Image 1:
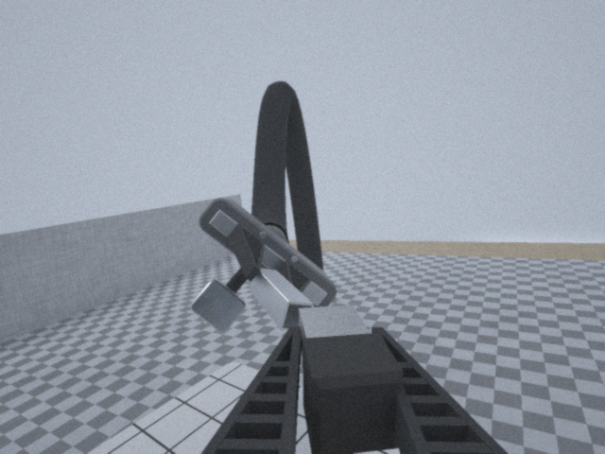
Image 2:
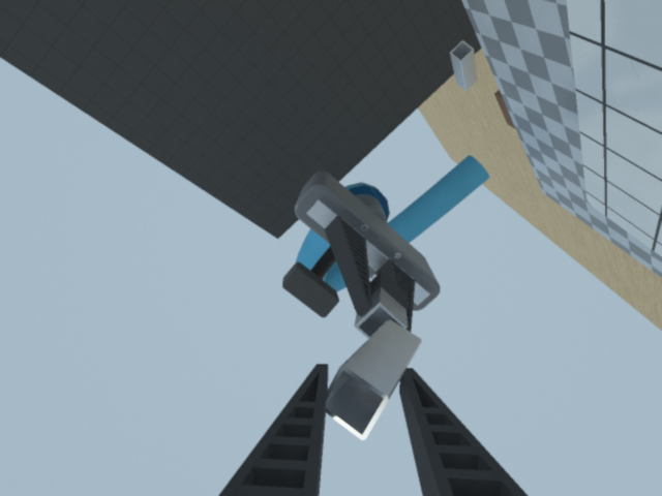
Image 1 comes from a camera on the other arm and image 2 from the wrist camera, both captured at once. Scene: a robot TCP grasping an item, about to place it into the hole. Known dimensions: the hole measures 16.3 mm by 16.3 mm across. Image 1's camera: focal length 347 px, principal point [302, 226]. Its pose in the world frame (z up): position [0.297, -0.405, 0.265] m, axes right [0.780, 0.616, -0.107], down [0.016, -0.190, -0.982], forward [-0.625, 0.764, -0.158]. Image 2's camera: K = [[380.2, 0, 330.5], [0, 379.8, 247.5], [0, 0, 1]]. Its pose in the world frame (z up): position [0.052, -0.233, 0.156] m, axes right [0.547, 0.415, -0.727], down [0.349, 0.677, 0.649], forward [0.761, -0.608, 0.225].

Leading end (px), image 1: [297, 316]
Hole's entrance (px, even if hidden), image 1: [325, 331]
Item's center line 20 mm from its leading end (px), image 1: [281, 300]
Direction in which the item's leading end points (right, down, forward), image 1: [0.43, 0.22, -0.88]
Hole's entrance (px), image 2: [380, 327]
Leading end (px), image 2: [396, 345]
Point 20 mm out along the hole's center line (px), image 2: [380, 347]
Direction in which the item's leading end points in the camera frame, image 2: [0.39, -0.07, 0.92]
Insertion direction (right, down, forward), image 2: [0.14, -0.27, 0.95]
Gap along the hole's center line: 43.3 mm
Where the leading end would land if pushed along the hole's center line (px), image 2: [394, 299]
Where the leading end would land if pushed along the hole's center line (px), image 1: [310, 371]
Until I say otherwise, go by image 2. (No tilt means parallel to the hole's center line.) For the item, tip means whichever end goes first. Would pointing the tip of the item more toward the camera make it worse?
No
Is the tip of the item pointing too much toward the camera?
No
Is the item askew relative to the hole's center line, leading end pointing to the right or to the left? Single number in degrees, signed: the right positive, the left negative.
15
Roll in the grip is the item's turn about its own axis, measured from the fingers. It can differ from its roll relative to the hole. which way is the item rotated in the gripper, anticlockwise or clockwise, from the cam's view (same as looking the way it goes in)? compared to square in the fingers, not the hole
clockwise
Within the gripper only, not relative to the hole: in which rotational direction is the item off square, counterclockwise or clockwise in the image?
Clockwise
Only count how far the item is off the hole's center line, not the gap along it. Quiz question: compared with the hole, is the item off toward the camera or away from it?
Toward it
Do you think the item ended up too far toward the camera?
Yes
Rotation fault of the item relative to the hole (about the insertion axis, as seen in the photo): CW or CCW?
CCW
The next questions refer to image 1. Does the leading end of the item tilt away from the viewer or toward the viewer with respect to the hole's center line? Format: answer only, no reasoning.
Away
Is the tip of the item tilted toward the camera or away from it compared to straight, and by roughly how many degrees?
Away from the camera, 7°
